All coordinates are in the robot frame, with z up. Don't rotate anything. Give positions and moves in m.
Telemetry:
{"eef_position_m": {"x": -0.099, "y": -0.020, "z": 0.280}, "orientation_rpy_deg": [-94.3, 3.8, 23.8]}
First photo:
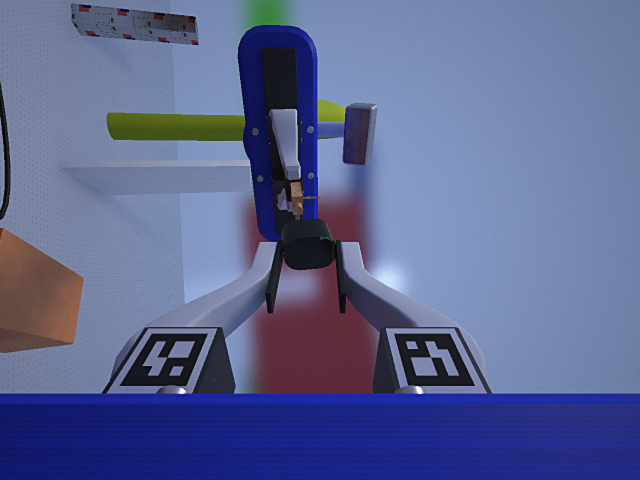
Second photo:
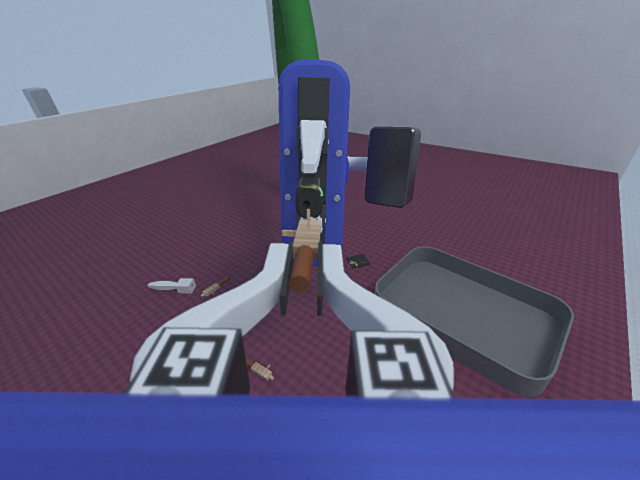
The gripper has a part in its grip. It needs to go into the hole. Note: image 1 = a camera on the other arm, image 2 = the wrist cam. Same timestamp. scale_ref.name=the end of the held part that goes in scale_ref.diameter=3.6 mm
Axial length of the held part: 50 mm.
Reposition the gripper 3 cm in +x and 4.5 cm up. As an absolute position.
{"x": -0.069, "y": -0.020, "z": 0.325}
